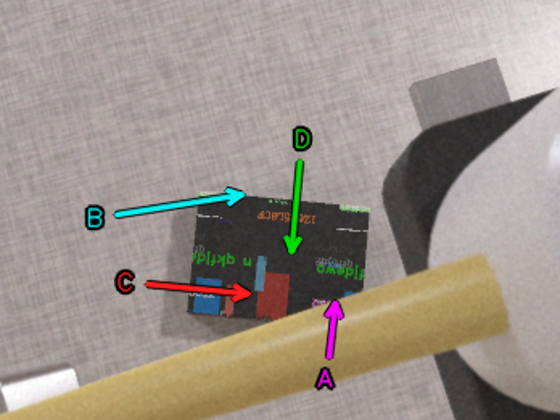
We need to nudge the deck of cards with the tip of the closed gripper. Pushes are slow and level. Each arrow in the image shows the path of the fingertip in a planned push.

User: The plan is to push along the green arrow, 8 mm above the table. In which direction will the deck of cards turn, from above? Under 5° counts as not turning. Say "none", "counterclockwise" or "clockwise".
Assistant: clockwise

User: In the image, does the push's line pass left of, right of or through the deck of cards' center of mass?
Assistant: Right of it

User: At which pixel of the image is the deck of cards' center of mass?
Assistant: (277, 261)

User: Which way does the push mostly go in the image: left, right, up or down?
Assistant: down

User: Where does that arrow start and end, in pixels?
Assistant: From (299, 162) to (291, 251)
